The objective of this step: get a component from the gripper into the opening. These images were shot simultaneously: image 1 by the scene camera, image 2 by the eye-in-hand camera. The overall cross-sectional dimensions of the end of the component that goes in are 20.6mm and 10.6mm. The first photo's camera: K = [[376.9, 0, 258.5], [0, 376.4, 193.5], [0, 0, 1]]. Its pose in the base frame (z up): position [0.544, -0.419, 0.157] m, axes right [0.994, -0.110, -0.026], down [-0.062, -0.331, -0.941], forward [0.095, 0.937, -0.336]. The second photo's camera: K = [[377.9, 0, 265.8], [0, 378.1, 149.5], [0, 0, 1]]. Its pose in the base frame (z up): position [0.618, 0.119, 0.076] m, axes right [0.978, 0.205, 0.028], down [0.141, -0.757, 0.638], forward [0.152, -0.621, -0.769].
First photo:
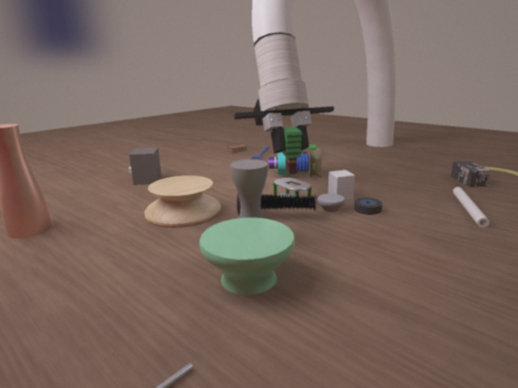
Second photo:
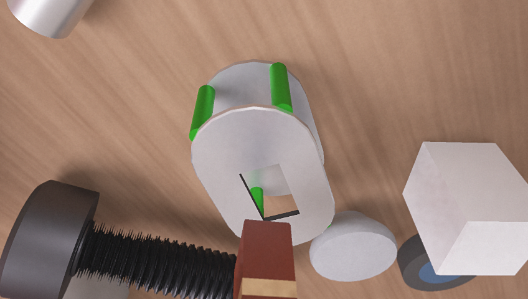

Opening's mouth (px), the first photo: [293, 183]
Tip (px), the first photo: [291, 171]
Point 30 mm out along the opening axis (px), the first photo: [293, 161]
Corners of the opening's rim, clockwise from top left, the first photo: [284, 182], [291, 180], [301, 184], [295, 186]
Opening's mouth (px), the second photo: [271, 195]
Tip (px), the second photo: [260, 245]
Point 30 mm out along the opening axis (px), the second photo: [276, 295]
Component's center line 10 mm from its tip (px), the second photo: [261, 283]
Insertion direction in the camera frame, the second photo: [-0.03, -0.64, 0.77]
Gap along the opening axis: 16.8 mm
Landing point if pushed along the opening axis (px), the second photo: [259, 195]
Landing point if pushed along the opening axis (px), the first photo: [290, 183]
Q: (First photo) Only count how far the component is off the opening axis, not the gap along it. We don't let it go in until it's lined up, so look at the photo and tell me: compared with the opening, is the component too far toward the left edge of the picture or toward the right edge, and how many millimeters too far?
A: Toward the left edge, 2.9 mm
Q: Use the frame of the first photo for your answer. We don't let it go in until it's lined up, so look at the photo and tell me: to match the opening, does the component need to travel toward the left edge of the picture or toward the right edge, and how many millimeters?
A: Toward the right edge, 2.9 mm
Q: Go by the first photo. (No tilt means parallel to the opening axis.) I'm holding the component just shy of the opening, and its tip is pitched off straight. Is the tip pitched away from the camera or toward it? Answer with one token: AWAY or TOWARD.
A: AWAY
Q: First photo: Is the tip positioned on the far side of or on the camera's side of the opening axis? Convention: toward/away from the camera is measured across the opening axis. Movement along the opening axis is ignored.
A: Camera's side
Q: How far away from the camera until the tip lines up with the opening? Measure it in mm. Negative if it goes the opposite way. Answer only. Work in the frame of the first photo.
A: 1.3
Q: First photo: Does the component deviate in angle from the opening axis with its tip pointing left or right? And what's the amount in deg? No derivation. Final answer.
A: 0°
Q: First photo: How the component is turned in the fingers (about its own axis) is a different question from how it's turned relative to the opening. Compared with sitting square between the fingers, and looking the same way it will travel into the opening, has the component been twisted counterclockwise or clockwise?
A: clockwise
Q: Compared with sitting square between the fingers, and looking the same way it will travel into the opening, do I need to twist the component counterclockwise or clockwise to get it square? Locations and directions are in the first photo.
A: counterclockwise
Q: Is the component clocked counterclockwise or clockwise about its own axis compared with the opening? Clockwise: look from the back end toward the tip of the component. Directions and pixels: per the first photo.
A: Clockwise
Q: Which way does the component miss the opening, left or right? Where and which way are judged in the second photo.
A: left
